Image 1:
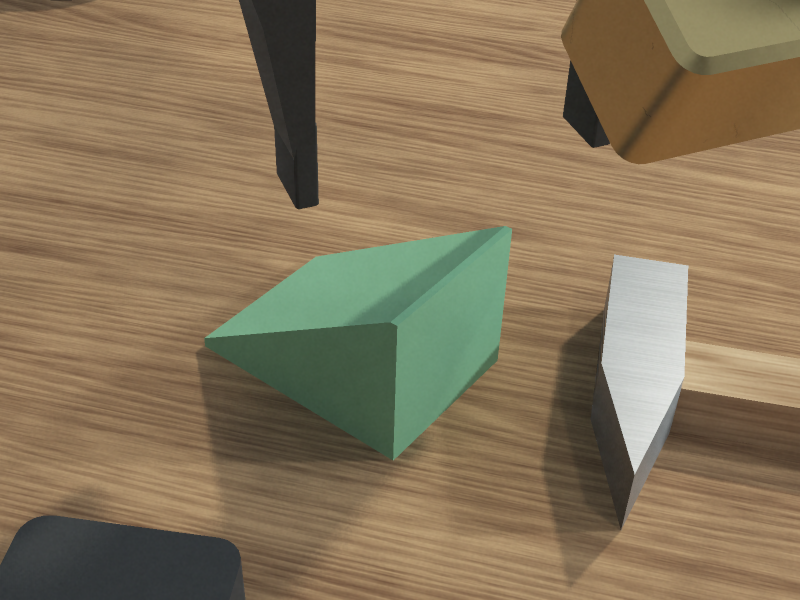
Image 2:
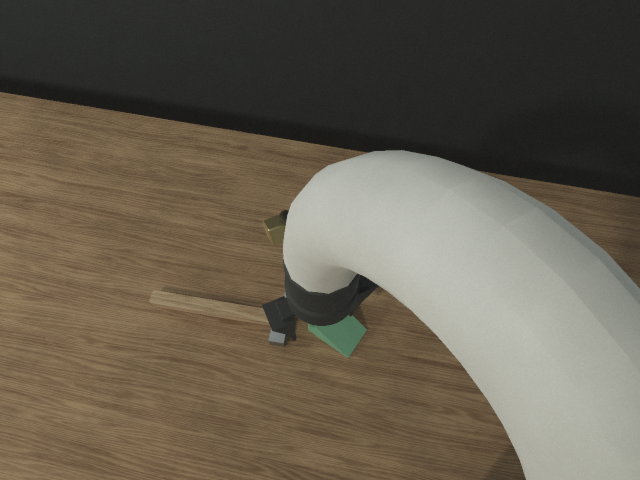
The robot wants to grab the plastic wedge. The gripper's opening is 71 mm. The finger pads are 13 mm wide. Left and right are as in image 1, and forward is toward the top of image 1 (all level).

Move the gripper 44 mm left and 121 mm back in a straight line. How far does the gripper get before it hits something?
All the way
